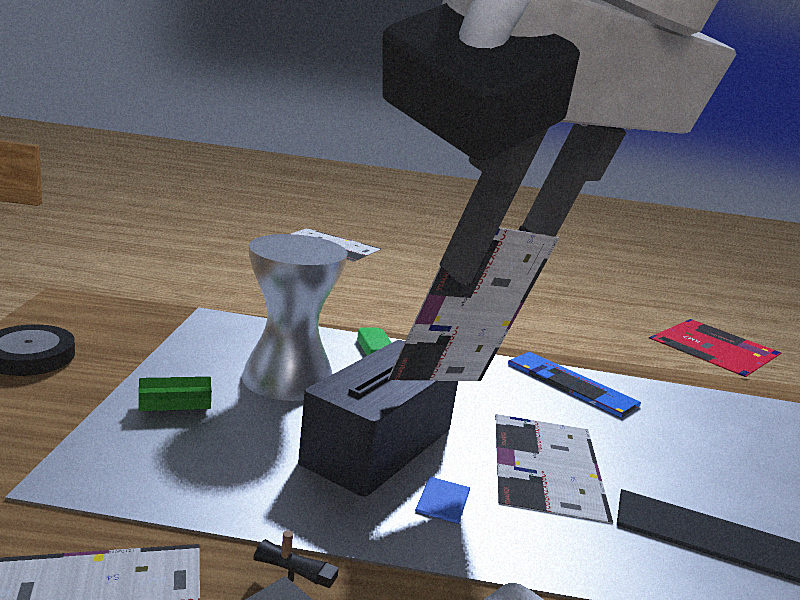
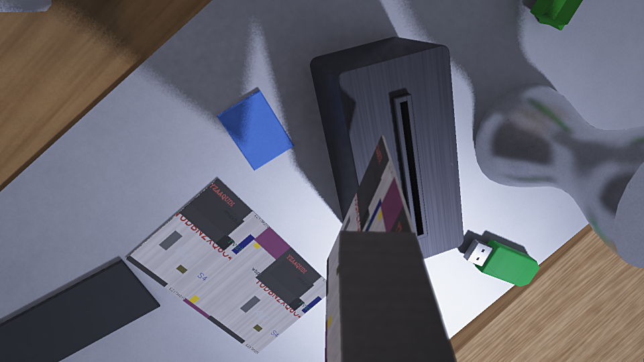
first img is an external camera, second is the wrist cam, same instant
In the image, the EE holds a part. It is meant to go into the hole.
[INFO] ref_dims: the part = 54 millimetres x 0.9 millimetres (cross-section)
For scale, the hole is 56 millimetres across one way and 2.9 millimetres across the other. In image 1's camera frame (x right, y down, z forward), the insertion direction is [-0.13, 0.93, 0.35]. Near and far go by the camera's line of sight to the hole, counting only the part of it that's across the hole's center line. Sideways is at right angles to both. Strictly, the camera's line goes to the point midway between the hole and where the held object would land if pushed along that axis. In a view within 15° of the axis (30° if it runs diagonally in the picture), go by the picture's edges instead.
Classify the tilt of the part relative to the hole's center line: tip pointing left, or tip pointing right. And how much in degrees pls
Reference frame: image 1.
left, 14°
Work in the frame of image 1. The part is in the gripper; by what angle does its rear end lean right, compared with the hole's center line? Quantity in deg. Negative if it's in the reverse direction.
14
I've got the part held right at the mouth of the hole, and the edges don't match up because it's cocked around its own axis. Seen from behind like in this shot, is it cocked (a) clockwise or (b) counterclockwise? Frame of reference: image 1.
a
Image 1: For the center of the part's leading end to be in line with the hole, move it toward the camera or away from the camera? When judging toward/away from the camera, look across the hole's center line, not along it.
away
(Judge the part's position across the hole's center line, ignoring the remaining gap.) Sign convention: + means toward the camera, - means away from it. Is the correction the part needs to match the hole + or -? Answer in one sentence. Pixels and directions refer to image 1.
The correction is -.
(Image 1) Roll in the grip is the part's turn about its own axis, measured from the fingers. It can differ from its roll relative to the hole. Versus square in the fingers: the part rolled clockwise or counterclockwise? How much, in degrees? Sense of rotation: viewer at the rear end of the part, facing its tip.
clockwise, 19°
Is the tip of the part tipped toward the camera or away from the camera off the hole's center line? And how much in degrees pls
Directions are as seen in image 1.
away, 9°
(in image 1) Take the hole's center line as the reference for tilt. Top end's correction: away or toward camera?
away
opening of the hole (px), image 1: (388, 370)
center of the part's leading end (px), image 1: (435, 380)
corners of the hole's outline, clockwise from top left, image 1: (354, 388), (414, 353), (419, 355), (359, 391)
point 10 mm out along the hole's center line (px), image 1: (391, 352)
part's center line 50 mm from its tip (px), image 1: (478, 297)
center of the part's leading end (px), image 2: (353, 202)
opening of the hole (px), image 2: (412, 173)
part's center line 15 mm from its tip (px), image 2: (355, 223)
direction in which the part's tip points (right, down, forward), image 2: [0.02, -0.42, 0.91]
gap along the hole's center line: 3.9 mm
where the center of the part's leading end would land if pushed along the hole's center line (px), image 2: (349, 197)
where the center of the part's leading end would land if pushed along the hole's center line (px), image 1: (434, 387)
